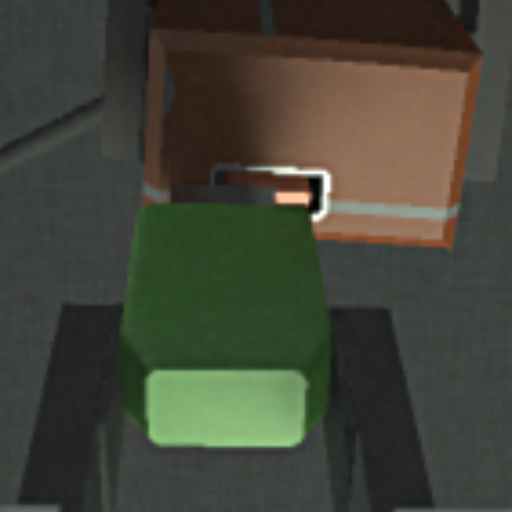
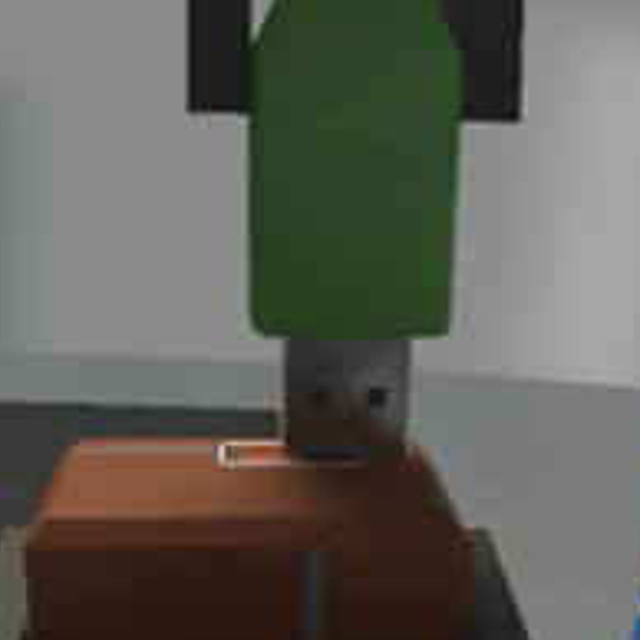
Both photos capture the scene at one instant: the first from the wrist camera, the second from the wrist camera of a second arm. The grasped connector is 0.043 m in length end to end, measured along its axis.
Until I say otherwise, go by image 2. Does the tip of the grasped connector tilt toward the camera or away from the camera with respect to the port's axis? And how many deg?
away, 1 degree
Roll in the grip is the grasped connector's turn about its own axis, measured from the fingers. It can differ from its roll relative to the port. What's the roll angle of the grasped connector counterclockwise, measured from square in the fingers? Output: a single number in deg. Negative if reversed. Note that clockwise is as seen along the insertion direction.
0
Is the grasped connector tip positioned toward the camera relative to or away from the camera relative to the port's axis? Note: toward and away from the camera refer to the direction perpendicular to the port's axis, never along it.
away
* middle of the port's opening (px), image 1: [268, 192]
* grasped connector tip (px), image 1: [222, 203]
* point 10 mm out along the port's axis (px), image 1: [272, 229]
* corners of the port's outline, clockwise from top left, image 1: [214, 167], [326, 174], [321, 216], [211, 209]
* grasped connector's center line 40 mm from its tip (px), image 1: [225, 388]
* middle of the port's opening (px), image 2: [290, 453]
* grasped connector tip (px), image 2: [343, 446]
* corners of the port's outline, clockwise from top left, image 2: [224, 445], [354, 445], [359, 463], [223, 462]
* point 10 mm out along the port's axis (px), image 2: [292, 351]
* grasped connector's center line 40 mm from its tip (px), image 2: [352, 24]
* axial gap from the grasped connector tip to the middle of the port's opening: 0.02 cm
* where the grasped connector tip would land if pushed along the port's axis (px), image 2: [342, 448]
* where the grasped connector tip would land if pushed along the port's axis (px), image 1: [222, 202]
